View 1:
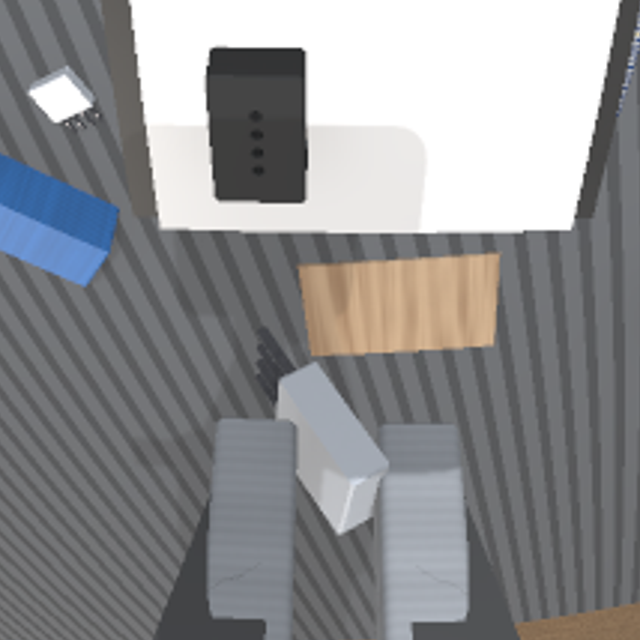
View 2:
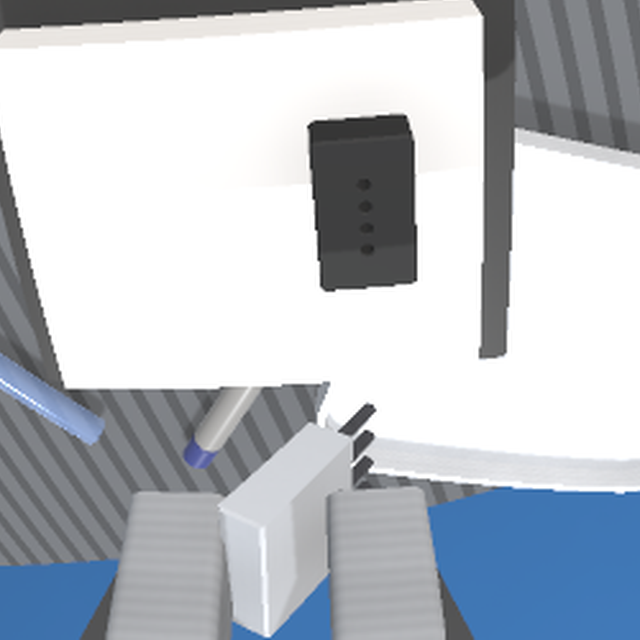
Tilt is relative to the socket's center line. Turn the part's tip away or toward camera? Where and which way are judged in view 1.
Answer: away

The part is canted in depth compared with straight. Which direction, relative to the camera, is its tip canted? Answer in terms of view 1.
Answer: Toward the camera

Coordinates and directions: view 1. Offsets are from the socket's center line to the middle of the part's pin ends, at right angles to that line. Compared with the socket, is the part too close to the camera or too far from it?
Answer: Too close

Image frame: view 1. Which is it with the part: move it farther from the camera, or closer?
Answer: Move it farther from the camera, 3.5 mm.

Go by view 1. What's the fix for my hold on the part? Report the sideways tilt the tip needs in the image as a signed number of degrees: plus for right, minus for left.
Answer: 33°

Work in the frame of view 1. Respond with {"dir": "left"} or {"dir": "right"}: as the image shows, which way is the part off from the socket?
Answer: {"dir": "right"}
